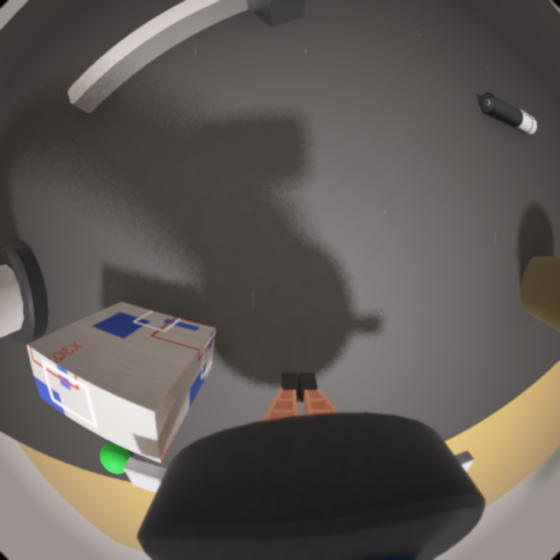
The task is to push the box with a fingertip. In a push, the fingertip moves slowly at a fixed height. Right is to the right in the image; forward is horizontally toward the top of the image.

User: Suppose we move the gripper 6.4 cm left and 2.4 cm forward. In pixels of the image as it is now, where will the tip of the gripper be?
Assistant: (180, 335)

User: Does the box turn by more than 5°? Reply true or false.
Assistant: true
